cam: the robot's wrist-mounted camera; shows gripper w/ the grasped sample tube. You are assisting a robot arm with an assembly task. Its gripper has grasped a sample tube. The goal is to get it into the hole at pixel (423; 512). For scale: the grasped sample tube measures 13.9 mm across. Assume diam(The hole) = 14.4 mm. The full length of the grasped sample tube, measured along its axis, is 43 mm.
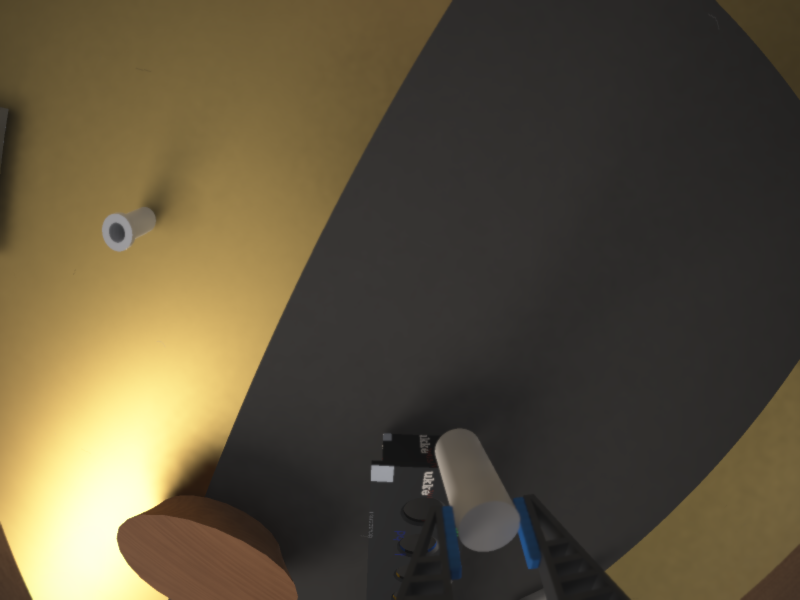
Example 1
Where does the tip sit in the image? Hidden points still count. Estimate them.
[457, 448]
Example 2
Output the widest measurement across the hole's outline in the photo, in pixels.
40
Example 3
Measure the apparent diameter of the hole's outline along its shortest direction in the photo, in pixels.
25
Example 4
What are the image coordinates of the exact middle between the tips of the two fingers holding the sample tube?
[482, 506]
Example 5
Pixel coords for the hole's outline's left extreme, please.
[403, 514]
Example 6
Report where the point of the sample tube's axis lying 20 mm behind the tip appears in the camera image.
[469, 479]
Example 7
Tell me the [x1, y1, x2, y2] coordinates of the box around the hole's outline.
[403, 499, 443, 524]
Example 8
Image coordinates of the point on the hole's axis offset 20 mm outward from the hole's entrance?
[426, 556]
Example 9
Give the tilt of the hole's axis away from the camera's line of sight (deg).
50
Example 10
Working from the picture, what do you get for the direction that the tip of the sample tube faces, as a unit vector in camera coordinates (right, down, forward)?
[-0.05, -0.10, 0.99]
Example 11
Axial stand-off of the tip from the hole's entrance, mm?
4 mm
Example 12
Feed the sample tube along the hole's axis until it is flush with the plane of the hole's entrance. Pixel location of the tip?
[455, 440]
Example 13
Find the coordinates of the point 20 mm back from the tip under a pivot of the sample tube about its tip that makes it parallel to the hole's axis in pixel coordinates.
[465, 495]
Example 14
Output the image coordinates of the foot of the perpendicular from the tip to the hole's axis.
[424, 520]
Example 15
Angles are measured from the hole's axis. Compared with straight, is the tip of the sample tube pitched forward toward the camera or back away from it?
The tip is pitched back away from the camera.
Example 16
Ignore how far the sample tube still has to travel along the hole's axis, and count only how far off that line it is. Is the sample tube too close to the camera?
Yes.
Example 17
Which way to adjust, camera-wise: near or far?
Far.
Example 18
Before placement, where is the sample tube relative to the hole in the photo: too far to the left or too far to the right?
It's too far to the right.
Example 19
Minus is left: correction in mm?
-13 mm
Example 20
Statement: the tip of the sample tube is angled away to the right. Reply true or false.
false
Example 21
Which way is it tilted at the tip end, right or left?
left
